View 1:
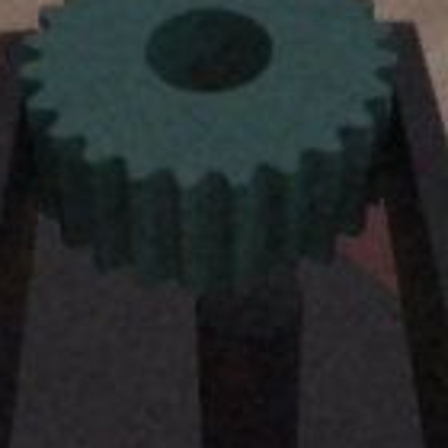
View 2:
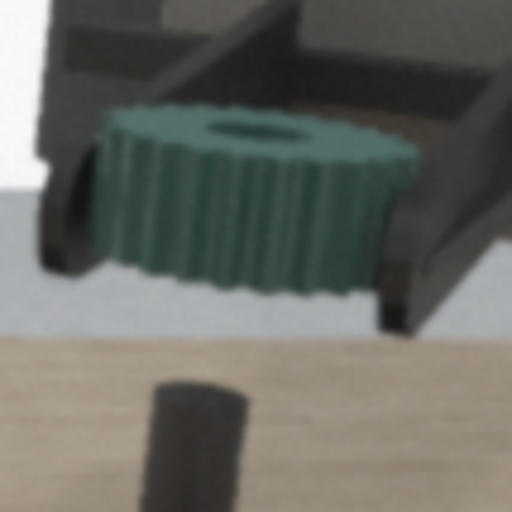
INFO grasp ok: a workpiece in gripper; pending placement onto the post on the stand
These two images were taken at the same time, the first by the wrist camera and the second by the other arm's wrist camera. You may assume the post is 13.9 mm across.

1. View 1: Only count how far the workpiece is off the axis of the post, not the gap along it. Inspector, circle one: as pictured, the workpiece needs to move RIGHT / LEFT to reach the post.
Right
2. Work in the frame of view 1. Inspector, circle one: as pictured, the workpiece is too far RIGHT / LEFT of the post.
Left
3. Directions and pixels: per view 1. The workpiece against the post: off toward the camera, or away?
away
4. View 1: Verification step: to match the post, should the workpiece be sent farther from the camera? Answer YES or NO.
NO
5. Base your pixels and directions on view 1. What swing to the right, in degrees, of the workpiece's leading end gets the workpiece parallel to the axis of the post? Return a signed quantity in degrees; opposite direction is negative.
0
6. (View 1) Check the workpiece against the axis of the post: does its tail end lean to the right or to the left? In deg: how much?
0 deg
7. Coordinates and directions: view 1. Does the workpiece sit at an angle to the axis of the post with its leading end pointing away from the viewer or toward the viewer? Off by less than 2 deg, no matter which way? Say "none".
none
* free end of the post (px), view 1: (249, 300)
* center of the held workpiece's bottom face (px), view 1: (211, 157)
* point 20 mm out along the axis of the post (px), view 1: (249, 192)
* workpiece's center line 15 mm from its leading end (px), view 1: (209, 64)
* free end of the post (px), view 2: (201, 395)
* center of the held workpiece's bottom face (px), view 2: (242, 258)
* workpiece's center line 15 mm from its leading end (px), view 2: (256, 149)
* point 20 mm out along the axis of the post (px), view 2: (218, 257)
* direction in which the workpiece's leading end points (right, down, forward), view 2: [-0.08, 0.96, 0.27]
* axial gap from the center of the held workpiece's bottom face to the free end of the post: 2.14 cm
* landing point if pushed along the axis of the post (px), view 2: (223, 409)
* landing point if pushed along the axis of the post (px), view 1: (214, 273)
